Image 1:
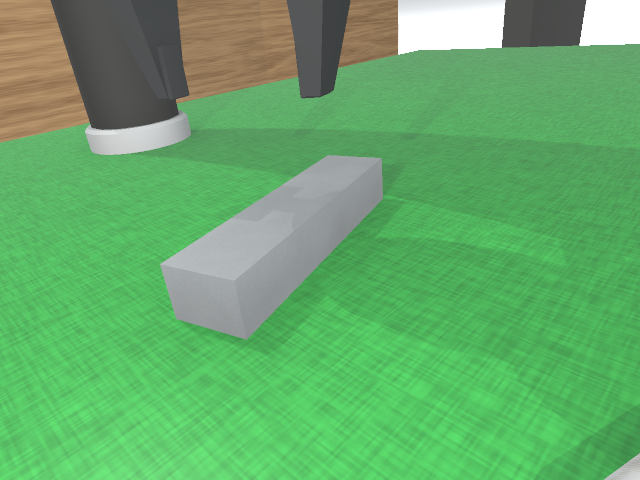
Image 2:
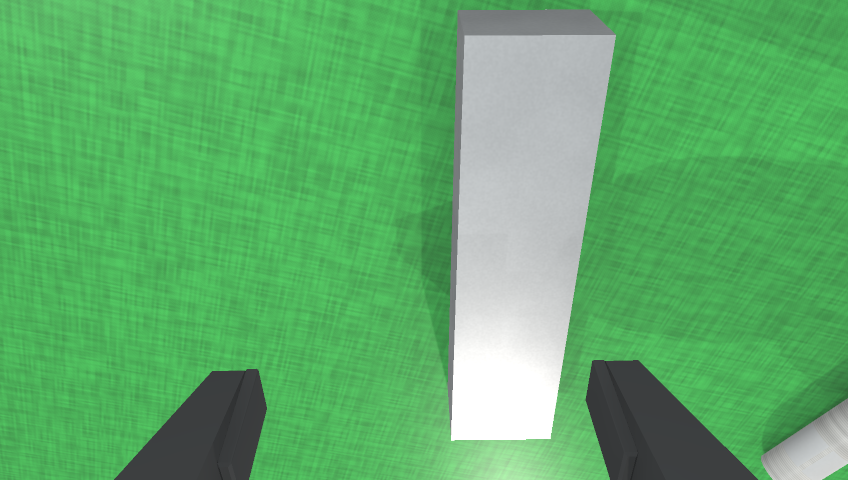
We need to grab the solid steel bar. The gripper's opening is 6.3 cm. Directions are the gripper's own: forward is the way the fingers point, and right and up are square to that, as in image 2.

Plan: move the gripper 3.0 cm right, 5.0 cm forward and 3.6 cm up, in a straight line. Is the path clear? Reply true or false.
true
